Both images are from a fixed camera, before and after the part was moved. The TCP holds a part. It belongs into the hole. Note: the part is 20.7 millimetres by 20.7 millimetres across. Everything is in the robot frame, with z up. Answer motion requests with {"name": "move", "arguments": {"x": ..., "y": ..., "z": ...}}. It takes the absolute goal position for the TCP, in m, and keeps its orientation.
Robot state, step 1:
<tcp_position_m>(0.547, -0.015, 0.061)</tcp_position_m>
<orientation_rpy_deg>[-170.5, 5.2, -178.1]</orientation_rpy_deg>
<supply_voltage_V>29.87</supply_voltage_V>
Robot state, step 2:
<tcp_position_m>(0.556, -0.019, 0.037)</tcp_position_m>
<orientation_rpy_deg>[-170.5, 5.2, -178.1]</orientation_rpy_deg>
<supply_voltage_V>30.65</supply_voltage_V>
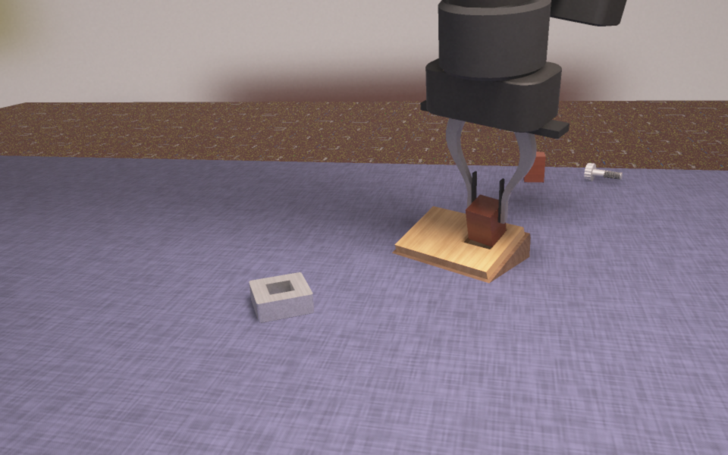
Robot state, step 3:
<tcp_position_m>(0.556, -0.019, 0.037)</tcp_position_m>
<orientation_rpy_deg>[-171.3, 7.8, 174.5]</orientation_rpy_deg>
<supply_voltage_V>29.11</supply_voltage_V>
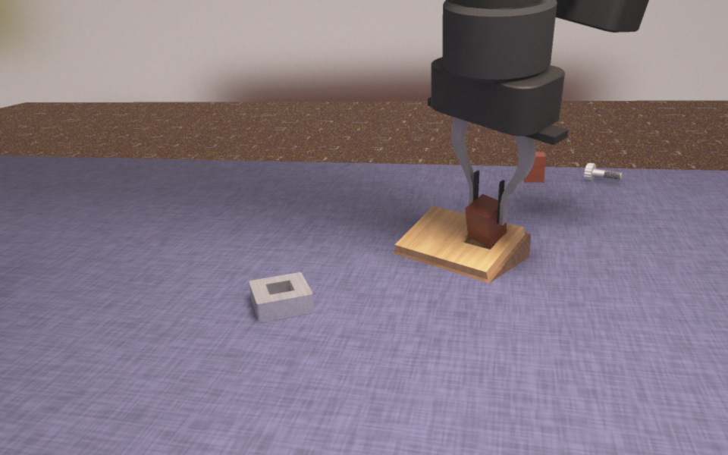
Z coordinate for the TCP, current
0.037
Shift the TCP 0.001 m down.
{"name": "move", "arguments": {"x": 0.556, "y": -0.019, "z": 0.036}}
